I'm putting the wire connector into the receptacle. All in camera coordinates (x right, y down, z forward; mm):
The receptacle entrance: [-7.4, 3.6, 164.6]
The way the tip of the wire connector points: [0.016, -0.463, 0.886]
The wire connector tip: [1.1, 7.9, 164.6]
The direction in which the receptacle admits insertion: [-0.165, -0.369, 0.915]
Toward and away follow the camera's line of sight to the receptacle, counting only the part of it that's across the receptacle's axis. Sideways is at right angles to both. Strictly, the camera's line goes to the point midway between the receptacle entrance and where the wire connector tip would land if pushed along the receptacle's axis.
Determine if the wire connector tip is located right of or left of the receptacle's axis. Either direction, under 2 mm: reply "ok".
right
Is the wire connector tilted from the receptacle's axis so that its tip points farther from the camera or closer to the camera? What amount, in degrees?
2° closer
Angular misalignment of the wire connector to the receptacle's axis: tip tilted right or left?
right
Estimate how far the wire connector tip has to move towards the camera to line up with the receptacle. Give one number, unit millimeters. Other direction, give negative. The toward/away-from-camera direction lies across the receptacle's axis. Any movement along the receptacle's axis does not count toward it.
+6.3
